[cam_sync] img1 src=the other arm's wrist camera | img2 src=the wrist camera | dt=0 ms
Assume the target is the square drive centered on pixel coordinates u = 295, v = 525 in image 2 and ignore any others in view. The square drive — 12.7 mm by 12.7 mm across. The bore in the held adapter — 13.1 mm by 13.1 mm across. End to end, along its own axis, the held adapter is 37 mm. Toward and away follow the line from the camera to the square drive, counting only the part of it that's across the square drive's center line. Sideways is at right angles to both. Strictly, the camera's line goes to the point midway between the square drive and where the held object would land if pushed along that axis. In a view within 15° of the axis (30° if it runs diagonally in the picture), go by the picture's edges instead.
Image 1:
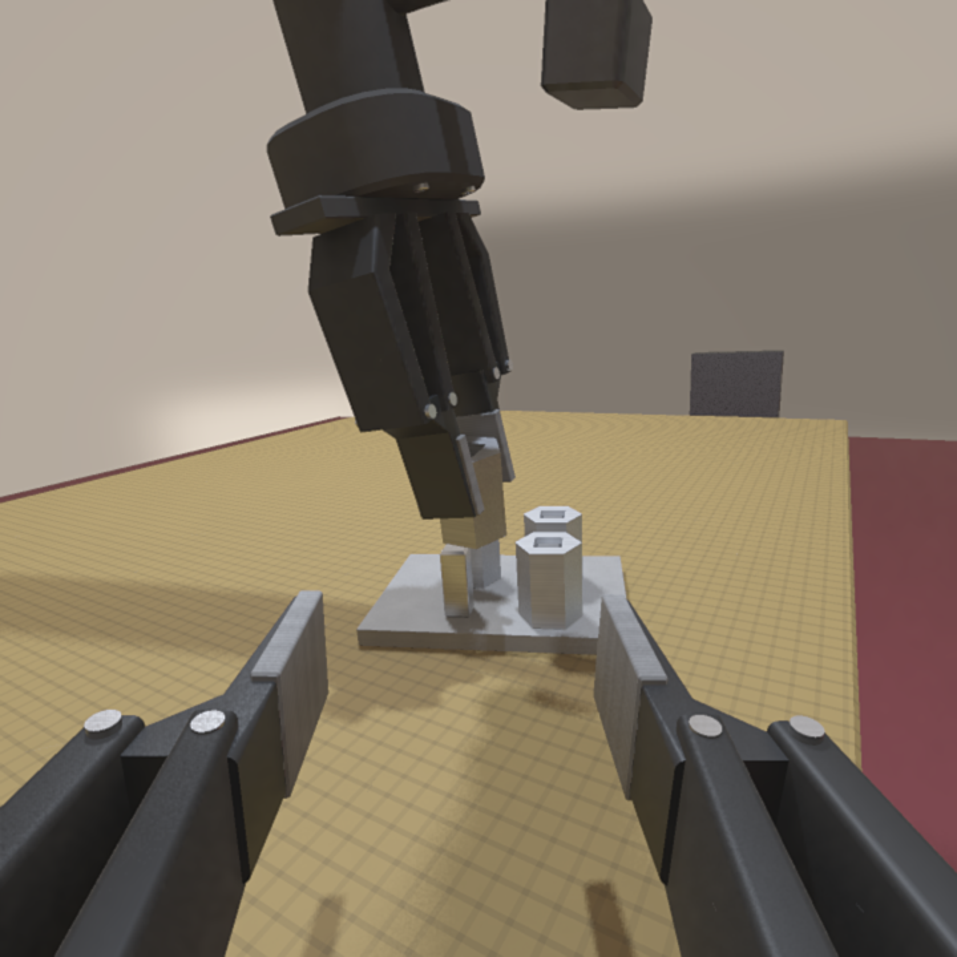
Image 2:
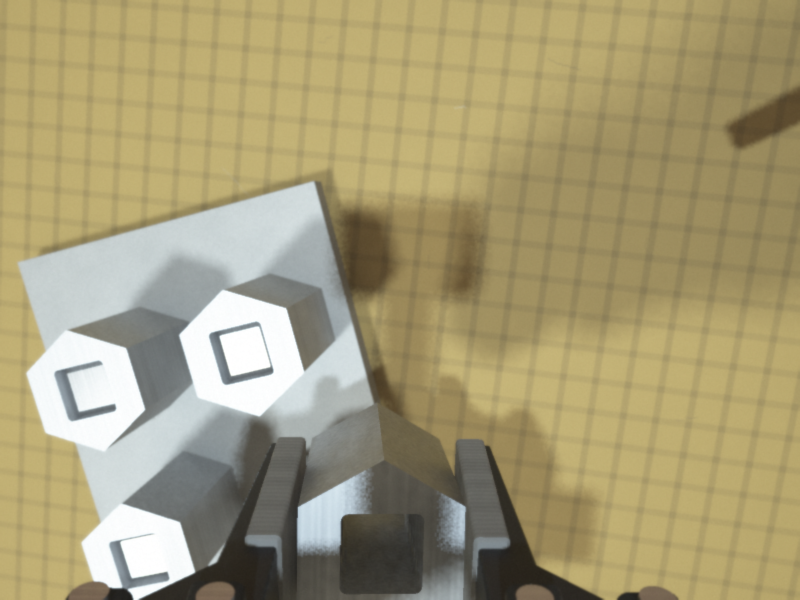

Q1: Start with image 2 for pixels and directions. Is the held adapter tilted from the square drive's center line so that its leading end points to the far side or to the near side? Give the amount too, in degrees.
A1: Far side, 7°
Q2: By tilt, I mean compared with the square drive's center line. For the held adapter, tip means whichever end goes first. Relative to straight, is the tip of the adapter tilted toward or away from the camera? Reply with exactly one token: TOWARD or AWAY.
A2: AWAY
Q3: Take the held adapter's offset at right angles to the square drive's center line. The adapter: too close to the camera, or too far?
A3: Too close
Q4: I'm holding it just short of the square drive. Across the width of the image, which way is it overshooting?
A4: To the right.
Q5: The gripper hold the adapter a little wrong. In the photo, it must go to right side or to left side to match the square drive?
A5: Left side
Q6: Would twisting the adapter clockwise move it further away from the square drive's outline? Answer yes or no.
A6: Yes
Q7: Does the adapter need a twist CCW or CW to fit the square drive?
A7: It needs a 16° twist CCW.
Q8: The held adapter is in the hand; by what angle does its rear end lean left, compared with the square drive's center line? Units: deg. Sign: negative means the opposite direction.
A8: -8
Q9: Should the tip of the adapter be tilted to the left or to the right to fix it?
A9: The tip should be tilted to the right.
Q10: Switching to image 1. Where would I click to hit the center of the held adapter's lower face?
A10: [473, 530]
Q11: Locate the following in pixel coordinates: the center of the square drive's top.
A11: [454, 546]
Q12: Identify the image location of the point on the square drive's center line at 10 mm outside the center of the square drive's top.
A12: [453, 527]
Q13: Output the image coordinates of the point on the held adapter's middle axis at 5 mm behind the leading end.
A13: [472, 520]
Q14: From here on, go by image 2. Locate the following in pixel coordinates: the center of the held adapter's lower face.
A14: [375, 473]
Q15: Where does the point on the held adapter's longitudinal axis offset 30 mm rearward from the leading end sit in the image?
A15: [380, 534]
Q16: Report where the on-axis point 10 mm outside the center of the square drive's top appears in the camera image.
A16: [284, 545]
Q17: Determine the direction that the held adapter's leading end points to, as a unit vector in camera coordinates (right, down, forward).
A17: [-0.06, -0.10, 0.99]
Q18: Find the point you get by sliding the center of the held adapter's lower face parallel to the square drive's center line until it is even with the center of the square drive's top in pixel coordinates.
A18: [386, 443]
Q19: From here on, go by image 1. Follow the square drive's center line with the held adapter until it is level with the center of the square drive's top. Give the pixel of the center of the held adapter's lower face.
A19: [476, 571]
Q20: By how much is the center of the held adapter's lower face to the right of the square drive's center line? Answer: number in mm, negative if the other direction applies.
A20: 9
